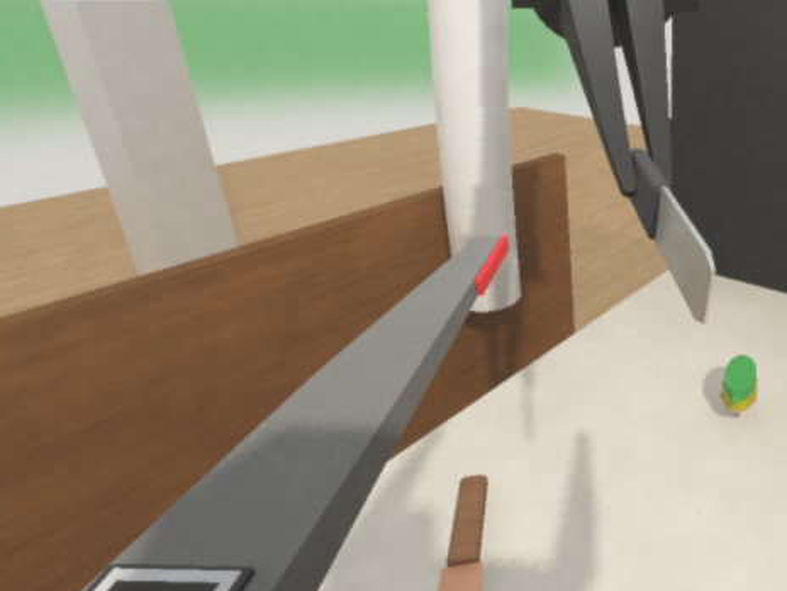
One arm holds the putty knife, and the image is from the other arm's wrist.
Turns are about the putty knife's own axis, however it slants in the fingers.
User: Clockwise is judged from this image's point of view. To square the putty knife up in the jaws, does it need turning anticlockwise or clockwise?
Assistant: anticlockwise
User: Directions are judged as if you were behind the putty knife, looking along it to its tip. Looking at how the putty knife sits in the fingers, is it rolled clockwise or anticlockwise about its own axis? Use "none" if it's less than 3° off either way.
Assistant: anticlockwise
